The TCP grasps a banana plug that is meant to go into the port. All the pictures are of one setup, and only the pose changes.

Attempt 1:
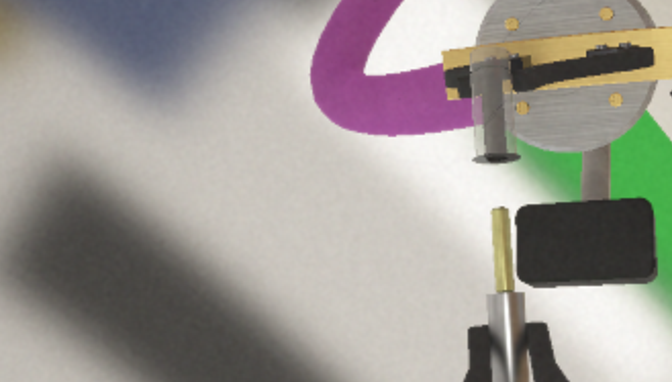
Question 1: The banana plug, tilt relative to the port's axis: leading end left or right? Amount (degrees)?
0 degrees

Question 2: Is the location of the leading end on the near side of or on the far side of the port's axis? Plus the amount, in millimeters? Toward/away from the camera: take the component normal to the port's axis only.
0 mm
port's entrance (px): (496, 158)
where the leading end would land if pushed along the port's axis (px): (496, 158)
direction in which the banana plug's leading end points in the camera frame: [-0.06, -1.00, 0.04]

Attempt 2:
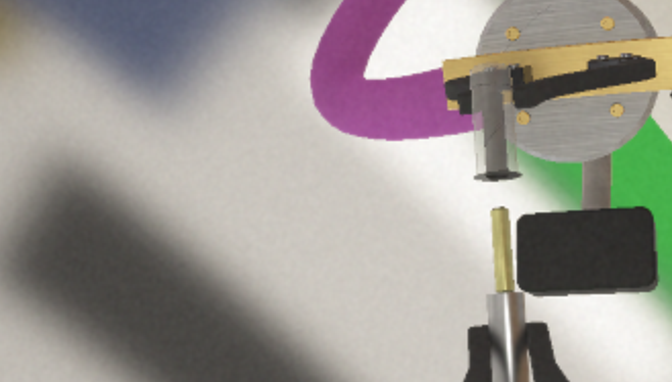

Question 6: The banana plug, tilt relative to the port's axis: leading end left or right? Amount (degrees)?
0 degrees

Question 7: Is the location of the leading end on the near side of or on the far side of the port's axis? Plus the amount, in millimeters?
0 mm
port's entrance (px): (497, 176)
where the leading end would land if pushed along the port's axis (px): (497, 176)
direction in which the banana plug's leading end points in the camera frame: [-0.07, -1.00, 0.04]

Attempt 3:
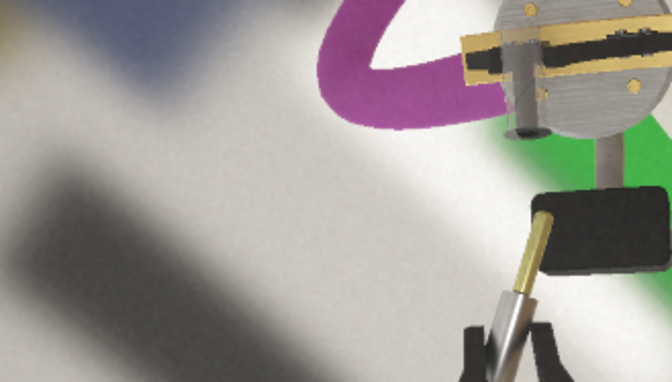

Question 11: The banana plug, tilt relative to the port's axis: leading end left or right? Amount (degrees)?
right, 21 degrees

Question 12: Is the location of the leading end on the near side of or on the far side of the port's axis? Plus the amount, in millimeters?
far side, 2 mm
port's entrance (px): (528, 133)
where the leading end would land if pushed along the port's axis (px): (539, 135)
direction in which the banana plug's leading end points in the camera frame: [0.29, -0.96, 0.03]

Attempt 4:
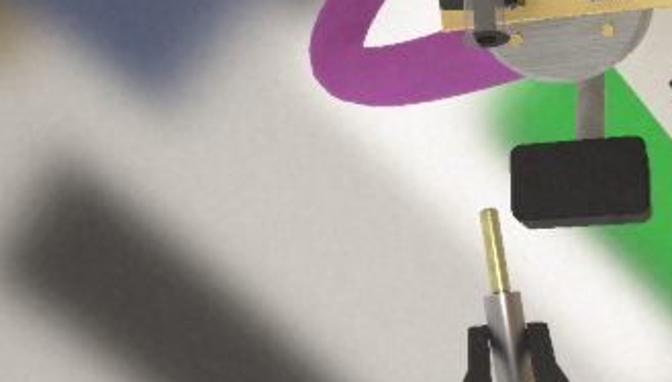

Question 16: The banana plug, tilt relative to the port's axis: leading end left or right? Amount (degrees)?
left, 5 degrees

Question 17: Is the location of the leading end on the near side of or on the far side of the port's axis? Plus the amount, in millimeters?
far side, 2 mm
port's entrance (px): (486, 39)
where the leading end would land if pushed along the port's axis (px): (477, 42)
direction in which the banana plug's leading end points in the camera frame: [-0.16, -0.99, 0.04]

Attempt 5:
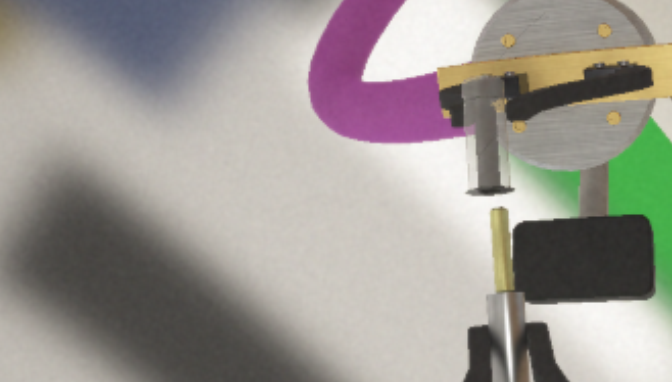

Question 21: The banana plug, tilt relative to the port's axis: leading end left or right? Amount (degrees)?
left, 1 degree
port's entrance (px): (490, 191)
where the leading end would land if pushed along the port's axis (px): (497, 192)
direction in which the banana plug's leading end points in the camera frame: [-0.07, -1.00, 0.04]

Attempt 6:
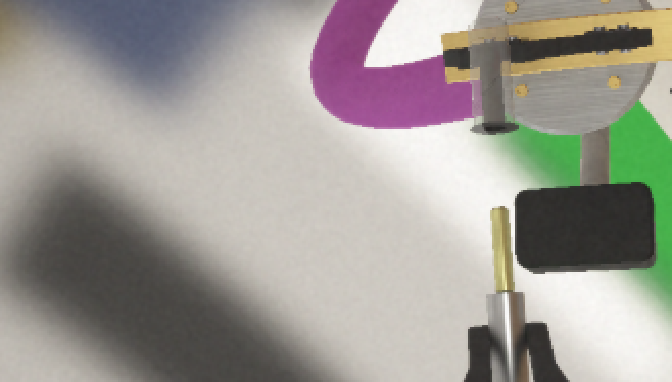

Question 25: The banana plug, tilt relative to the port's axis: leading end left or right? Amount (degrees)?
0 degrees

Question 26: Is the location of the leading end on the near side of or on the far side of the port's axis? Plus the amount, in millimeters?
0 mm
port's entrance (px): (494, 128)
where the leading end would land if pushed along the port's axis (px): (494, 128)
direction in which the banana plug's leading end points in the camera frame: [-0.07, -1.00, 0.04]
